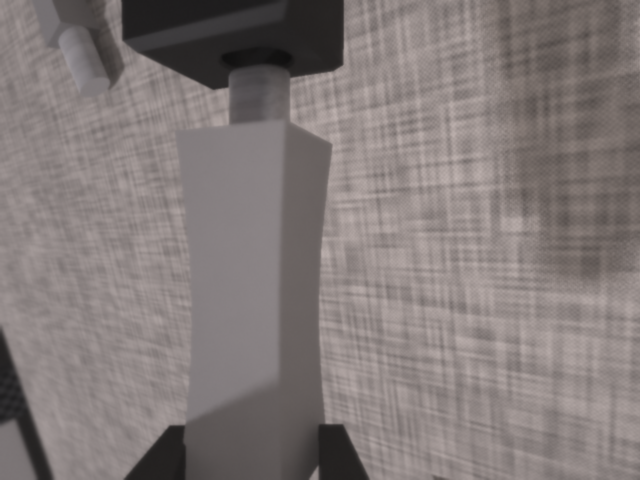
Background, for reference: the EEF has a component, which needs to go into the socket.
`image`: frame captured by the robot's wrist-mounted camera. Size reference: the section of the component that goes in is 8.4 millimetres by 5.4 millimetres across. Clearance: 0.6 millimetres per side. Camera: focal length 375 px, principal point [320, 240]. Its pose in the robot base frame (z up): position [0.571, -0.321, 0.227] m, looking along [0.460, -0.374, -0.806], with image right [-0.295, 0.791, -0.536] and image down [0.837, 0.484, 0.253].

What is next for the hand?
It's lined up and straight, so guide it straight in.
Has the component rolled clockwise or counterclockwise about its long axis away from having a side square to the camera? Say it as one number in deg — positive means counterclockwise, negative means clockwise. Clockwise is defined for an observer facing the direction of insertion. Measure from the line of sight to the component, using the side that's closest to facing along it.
+32
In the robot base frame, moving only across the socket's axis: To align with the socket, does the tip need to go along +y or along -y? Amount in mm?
0 mm
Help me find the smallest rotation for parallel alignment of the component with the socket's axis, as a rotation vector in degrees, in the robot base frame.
[0, 0, 0]
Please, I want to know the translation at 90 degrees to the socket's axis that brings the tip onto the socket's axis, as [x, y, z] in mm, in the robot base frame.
[0.0, -0.2, 0.3]
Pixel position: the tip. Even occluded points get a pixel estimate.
[259, 73]
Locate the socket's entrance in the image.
[256, 61]
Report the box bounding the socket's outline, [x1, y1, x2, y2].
[221, 48, 291, 72]
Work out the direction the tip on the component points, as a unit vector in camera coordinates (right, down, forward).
[0.01, -1.00, -0.06]
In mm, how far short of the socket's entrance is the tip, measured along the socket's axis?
2 mm
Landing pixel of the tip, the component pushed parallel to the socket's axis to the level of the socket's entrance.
[259, 62]
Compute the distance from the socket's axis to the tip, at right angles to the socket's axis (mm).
0
